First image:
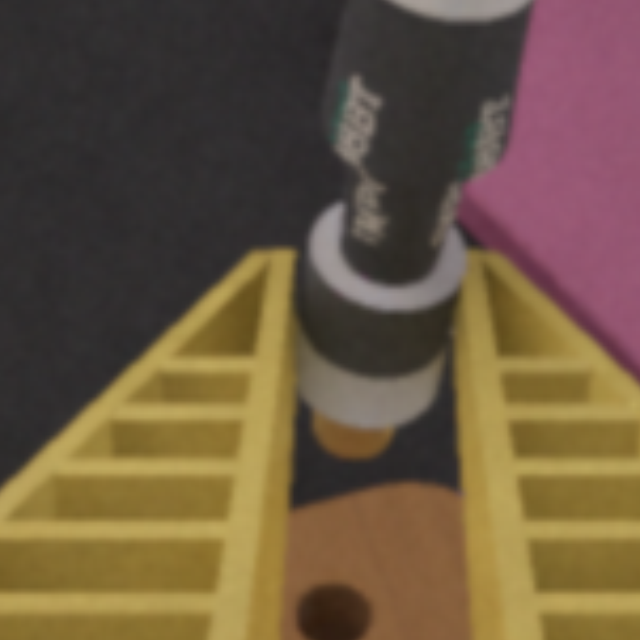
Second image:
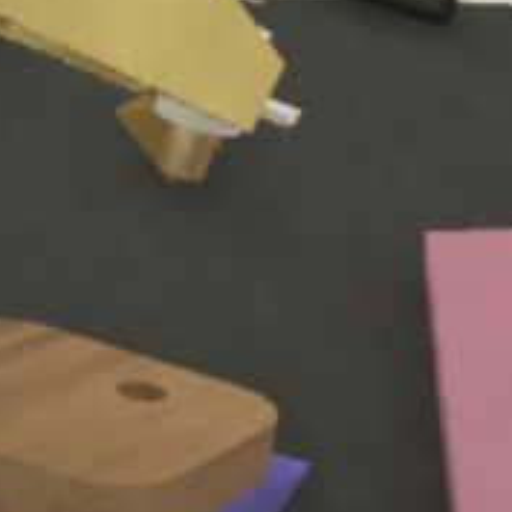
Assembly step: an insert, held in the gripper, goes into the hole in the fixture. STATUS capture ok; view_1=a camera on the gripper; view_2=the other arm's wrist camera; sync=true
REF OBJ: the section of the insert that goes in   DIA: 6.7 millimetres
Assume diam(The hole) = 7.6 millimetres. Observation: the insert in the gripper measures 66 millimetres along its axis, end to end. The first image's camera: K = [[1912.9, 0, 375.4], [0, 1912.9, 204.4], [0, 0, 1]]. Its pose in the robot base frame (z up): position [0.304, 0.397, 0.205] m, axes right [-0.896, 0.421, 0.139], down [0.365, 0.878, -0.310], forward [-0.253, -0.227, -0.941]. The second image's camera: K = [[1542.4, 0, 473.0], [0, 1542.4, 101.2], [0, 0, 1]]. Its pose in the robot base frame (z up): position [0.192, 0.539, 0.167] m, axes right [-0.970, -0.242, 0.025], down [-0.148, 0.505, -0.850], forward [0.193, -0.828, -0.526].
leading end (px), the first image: (352,429)
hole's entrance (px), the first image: (333,614)
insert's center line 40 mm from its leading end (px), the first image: (425,76)
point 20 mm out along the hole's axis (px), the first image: (330,499)
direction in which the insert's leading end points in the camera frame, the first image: [-0.14, 0.71, 0.69]
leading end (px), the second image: (181,172)
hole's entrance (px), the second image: (142,390)
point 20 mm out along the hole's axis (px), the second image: (165,256)
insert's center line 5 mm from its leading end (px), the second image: (191,138)
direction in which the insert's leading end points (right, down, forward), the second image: [-0.32, 0.93, 0.17]
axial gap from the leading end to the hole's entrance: 33.0 mm
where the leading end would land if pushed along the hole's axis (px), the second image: (142,397)
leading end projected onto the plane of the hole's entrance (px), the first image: (354,628)
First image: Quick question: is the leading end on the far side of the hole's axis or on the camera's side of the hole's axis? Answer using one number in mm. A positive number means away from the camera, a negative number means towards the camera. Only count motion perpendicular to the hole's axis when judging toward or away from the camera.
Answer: -1.7
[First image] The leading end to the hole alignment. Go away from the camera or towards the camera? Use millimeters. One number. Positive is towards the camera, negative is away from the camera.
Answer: -1.7
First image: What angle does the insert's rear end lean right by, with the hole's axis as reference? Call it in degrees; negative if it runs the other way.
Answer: 8
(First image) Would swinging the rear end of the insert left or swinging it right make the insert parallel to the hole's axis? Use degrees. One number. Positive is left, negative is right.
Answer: 8
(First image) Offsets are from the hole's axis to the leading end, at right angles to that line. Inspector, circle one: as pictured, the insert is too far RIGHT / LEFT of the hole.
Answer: Right
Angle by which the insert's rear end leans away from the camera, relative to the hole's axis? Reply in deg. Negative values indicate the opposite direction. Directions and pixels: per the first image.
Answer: 3
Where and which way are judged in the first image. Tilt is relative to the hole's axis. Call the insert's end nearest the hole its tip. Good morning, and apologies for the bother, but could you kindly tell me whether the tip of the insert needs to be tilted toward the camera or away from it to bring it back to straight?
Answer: Away
